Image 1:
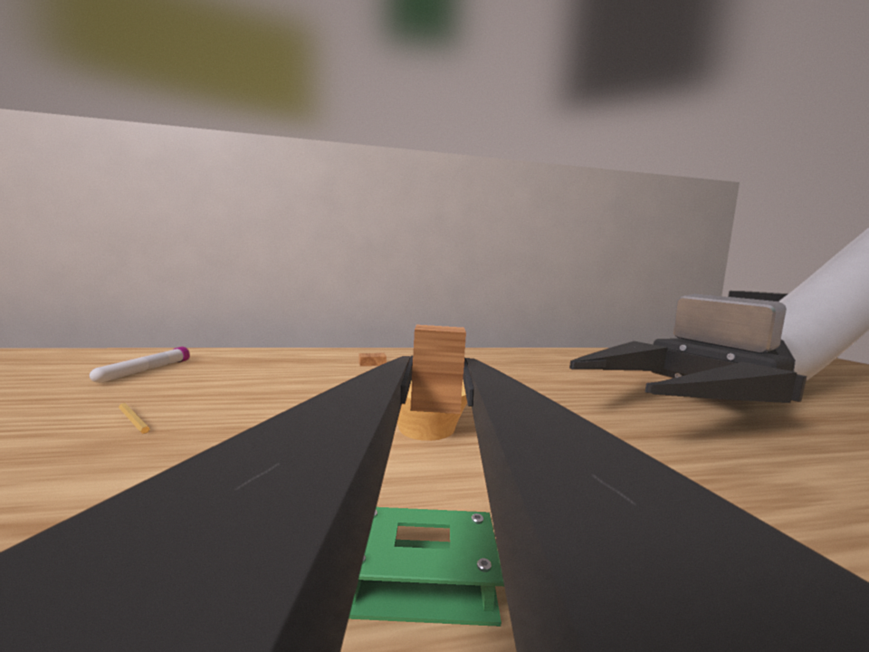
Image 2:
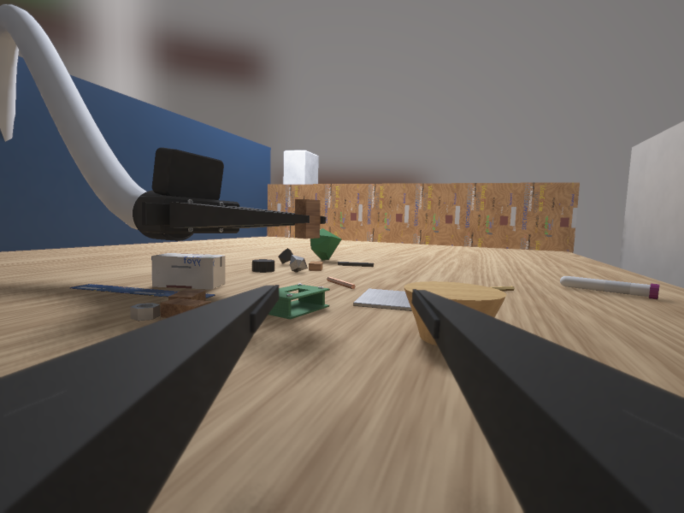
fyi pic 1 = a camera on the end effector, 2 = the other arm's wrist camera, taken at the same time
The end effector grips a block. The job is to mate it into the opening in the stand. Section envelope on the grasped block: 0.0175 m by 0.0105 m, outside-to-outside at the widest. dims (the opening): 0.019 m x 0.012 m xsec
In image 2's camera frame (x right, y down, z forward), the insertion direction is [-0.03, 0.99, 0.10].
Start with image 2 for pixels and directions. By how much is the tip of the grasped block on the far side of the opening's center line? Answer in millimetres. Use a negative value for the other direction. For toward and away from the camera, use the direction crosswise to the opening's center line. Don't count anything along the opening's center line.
-9

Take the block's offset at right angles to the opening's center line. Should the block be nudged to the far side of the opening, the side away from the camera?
Yes

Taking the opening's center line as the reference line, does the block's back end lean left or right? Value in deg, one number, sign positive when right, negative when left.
-0.7

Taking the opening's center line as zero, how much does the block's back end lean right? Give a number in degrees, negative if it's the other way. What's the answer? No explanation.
-0.7

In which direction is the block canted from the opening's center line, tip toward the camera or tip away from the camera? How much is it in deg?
Away, 1.0°
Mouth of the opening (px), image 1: (423, 535)
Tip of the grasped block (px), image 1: (435, 407)
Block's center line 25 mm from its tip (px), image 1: (439, 339)
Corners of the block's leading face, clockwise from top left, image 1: (412, 400), (458, 403), (460, 414), (410, 411)
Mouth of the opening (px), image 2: (296, 290)
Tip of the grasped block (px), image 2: (307, 238)
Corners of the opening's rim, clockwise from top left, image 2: (283, 291), (298, 288), (310, 289), (295, 293)
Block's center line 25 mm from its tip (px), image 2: (307, 205)
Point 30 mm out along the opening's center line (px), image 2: (297, 253)
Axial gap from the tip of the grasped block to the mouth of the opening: 43 mm
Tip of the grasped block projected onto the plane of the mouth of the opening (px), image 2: (306, 293)
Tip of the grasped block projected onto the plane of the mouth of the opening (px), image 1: (431, 514)

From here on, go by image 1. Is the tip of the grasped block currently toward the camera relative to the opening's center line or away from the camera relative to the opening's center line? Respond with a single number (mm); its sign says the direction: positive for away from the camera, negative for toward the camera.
11

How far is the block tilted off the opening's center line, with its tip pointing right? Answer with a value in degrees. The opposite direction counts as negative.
-1.2

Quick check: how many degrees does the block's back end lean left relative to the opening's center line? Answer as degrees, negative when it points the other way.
-1.2
